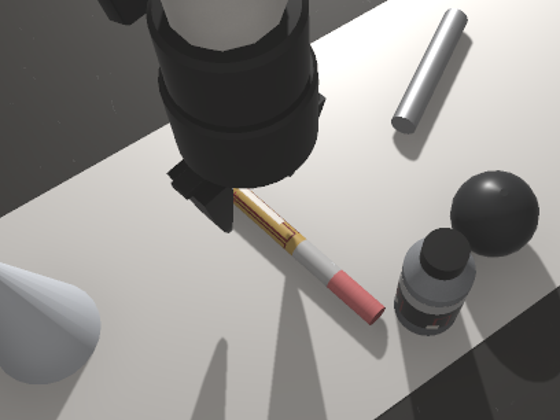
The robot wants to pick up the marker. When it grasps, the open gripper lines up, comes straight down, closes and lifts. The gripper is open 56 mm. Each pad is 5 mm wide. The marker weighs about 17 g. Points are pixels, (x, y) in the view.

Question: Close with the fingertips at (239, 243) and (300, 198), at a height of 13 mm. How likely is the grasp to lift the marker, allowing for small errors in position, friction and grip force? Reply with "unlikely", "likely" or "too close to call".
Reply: too close to call
